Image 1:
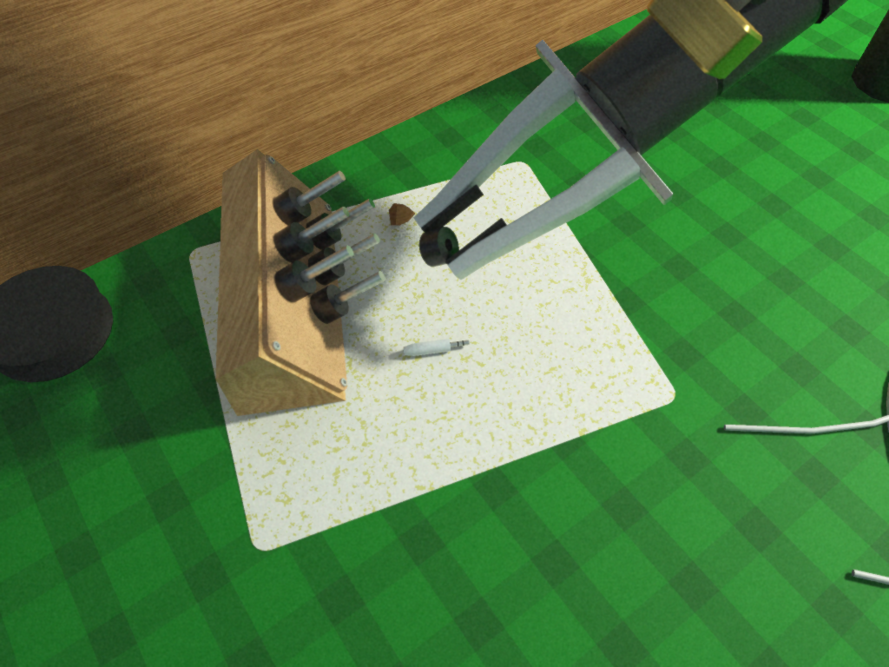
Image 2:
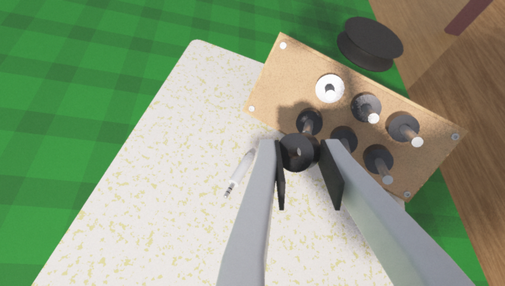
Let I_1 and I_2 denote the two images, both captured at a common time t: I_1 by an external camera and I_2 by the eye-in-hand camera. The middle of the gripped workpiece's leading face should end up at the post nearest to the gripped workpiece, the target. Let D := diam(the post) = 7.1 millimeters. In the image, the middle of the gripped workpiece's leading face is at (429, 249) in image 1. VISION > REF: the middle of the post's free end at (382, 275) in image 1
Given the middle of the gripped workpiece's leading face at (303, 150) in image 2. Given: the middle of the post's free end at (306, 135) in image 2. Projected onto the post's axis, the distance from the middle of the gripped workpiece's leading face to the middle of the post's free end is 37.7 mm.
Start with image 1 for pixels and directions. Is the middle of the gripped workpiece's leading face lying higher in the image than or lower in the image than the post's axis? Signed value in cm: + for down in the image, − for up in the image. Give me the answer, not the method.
-0.04

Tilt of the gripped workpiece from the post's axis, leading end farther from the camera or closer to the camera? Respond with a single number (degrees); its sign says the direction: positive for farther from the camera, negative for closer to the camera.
16.9

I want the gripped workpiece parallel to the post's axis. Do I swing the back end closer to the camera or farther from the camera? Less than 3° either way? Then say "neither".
Farther

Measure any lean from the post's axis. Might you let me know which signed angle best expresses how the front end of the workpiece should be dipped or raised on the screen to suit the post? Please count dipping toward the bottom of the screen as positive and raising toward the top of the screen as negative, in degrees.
+11.8°
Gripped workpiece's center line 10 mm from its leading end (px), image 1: (442, 246)
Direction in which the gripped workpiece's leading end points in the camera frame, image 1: [-0.81, 0.12, 0.58]
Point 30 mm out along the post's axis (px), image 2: (303, 147)
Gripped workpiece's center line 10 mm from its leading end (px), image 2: (297, 152)
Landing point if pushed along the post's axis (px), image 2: (306, 134)
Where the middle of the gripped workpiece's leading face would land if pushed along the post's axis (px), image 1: (381, 275)
